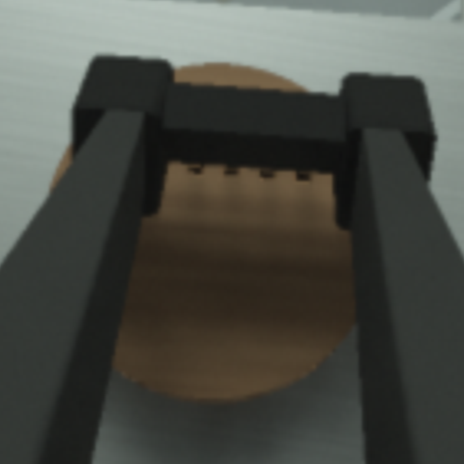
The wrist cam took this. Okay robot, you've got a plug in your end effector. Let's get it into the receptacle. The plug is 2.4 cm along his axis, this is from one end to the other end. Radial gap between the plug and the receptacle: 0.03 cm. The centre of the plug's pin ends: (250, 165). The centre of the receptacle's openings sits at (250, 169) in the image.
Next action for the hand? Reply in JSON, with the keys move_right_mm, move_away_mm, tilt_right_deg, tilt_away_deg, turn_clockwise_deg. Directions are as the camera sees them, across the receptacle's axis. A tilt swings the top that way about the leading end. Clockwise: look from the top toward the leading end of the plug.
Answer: {"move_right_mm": 0.0, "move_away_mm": 0.2, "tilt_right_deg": 0, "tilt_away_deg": 0, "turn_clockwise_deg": 0}
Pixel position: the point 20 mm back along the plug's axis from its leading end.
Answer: (254, 121)
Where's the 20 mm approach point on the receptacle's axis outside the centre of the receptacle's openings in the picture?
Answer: (253, 126)
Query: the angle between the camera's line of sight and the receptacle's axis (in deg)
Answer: 15°
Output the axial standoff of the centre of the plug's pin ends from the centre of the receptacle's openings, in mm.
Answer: 2.8 mm
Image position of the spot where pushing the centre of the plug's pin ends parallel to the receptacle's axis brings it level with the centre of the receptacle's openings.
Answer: (250, 171)
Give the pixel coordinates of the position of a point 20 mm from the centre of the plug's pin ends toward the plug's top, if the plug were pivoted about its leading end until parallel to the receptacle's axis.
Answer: (253, 121)
